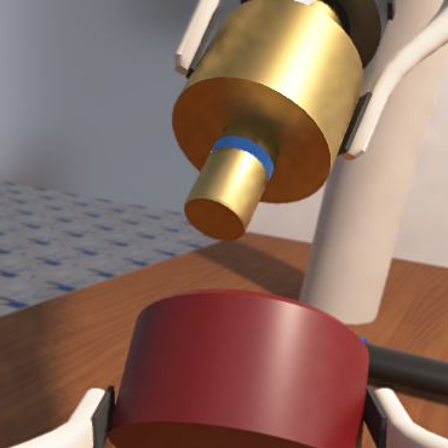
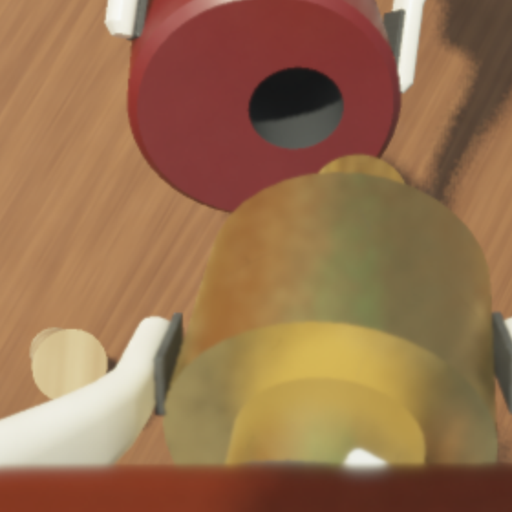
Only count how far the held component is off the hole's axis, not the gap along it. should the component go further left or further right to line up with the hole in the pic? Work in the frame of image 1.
further right
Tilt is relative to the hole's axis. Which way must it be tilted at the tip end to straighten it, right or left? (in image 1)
right
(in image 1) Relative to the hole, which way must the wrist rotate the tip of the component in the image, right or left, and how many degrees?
Right, 12 degrees
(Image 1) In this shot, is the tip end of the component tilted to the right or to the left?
It's tilted to the left.
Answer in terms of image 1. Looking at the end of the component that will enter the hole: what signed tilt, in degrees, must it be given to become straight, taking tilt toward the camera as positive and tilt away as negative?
-3°
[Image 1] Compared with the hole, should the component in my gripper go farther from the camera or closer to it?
It should go farther from the camera.
